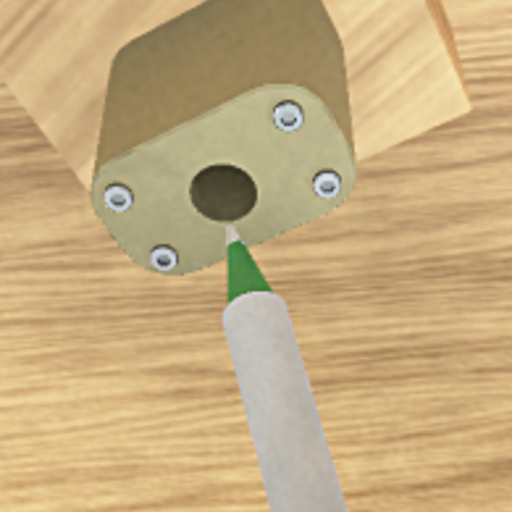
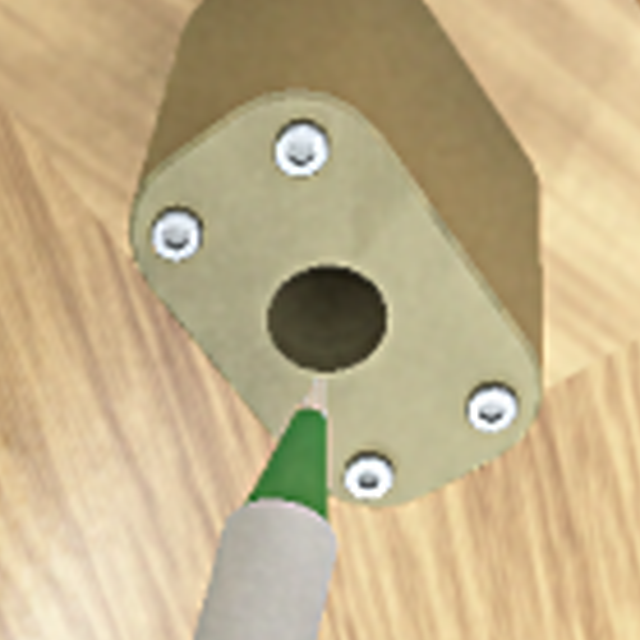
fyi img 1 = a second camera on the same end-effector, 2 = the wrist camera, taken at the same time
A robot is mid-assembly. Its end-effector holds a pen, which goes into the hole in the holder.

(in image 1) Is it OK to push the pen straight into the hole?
Not yet. Swing the pen's rear end 12 deg to the left and 7 deg toward the viewer, pivoting on its leading end. Shift the pen 1.2 mm to the left. Then push it straight in.
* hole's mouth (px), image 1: x=223, y=193
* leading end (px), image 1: x=230, y=226
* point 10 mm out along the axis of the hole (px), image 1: x=222, y=232
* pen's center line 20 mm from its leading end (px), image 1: x=257, y=325
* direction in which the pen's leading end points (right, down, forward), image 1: [-0.24, -0.82, 0.52]
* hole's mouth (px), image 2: x=327, y=319
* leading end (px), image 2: x=319, y=382
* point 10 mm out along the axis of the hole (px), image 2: x=318, y=381
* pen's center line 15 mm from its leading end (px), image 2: x=286, y=512
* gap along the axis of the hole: 8.2 mm
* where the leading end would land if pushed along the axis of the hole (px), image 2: x=325, y=332
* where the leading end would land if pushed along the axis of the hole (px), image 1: x=231, y=195

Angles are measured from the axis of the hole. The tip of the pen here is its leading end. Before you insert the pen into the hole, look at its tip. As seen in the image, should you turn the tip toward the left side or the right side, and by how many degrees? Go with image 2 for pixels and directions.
The left side, 5 degrees

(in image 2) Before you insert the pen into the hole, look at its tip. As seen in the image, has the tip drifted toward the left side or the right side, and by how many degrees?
The right side, 5 degrees

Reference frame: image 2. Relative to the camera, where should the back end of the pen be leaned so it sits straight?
Toward the camera
